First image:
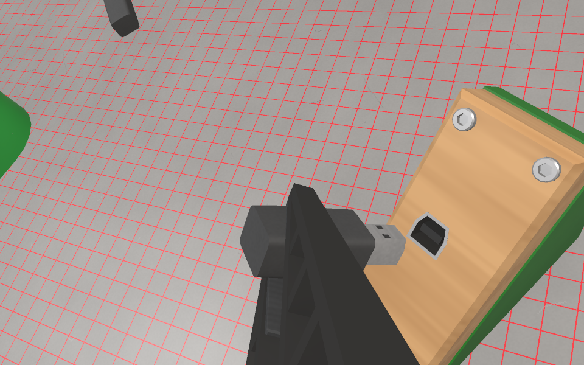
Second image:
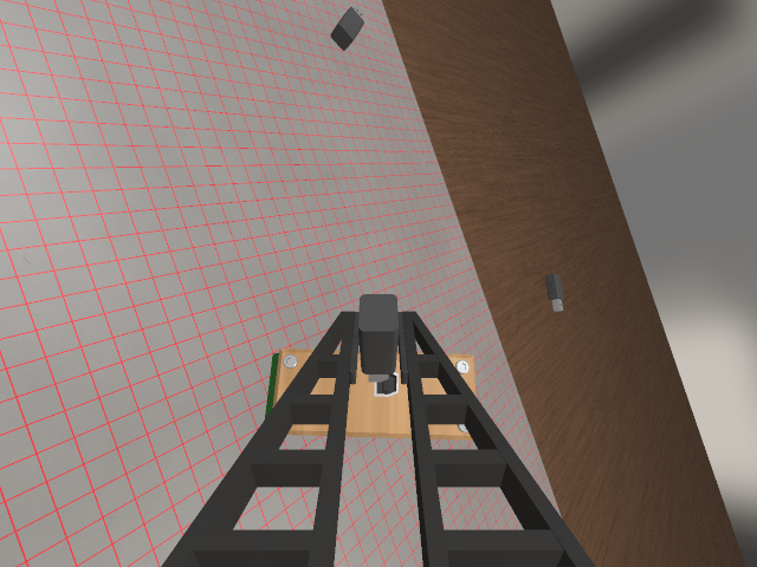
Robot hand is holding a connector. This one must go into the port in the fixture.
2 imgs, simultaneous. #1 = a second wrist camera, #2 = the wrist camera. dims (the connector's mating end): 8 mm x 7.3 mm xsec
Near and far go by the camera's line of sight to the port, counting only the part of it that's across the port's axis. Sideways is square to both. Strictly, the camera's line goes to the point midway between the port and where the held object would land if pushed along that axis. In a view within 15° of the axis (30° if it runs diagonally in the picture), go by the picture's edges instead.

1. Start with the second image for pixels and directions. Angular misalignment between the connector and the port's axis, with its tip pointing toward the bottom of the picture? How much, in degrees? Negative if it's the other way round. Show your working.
Tip at (378, 372)
30 mm back along its center line: (378, 328)
If it were straight, that would be at (380, 362)
The difference has a component of 34.9 px toward the top of the picture
At about 3.3 px/mm, that's 34.9 / 3.3 = 10.6 mm
Its tail end leans asin(10.6 / 30) = 21° that way, so its tip points toward the bottom of the picture
So: 21
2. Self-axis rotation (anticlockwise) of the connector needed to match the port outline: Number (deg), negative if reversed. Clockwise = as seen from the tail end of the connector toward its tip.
-1
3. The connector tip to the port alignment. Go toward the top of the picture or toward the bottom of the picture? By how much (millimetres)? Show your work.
Tip at (378, 372), port at (386, 383)
Gap along the axis ≈ 9.0 mm
Pushed straight in, it lands at (378, 374)
Its miss has a component of 8.7 px toward the top of the picture
Scale that way ≈ 2.6 px/mm
Offset = 8.7 / 2.6 = 3.3 mm
So: 3.3 mm down
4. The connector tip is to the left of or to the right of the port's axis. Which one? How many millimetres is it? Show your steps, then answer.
Tip at (378, 372), port at (386, 383)
Gap along the axis ≈ 9.0 mm
Pushed straight in, it lands at (378, 374)
Its miss has a component of 8.6 px to the left
Scale that way ≈ 2.53 px/mm
Offset = 8.6 / 2.53 = 3.4 mm
So: 3.4 mm left
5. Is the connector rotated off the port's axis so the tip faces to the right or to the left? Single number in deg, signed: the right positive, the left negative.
1
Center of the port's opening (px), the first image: (429, 234)
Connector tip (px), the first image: (395, 243)
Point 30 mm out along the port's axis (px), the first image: (359, 259)
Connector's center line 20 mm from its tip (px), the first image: (328, 242)
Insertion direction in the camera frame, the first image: [0.70, -0.11, 0.70]
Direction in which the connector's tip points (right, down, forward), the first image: [0.89, 0.07, 0.45]
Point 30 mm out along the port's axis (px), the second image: (390, 376)
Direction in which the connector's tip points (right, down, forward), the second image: [0.00, 0.64, 0.77]
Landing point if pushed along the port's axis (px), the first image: (413, 236)
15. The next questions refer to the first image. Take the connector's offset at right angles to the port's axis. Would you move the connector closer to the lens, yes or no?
Yes
